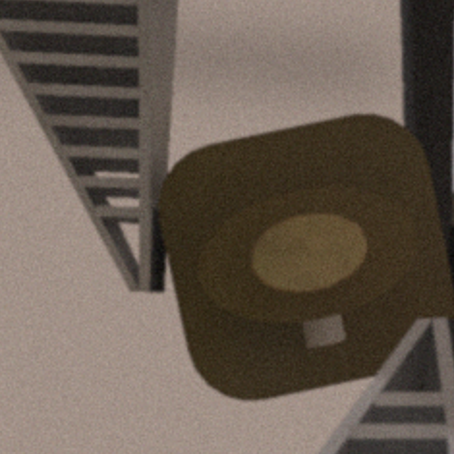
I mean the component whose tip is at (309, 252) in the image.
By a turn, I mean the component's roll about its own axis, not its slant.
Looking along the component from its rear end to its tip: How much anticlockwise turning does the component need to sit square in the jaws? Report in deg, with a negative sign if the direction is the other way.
14
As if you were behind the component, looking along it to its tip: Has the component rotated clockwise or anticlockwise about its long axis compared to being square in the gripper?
clockwise
